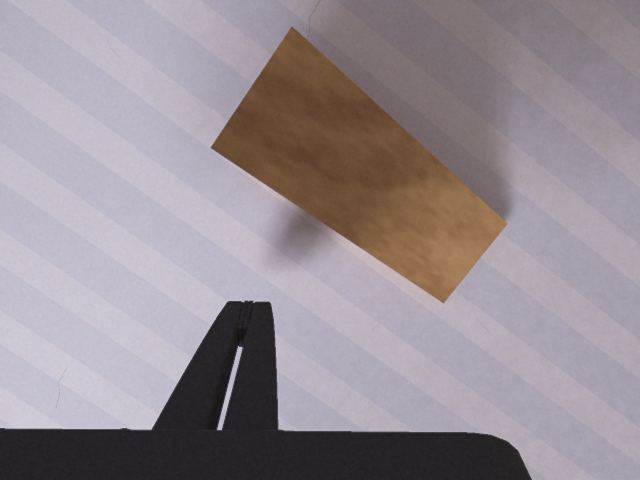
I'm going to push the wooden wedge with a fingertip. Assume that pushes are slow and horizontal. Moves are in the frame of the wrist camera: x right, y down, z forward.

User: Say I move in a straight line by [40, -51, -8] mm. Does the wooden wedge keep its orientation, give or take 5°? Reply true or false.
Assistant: false

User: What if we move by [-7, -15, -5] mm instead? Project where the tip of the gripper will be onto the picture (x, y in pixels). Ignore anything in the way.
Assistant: [228, 270]

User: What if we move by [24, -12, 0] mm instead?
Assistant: [313, 277]

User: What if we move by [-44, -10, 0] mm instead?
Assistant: [130, 282]

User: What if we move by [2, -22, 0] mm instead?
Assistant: [254, 250]

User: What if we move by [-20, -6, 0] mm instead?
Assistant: [195, 294]
